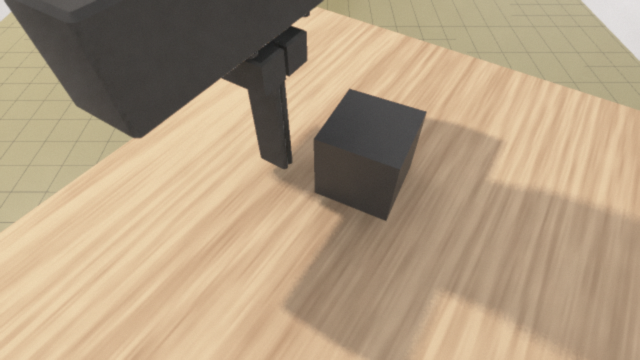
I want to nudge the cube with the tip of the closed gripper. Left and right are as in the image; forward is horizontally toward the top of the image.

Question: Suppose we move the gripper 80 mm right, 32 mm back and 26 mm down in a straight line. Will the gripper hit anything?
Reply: Yes.
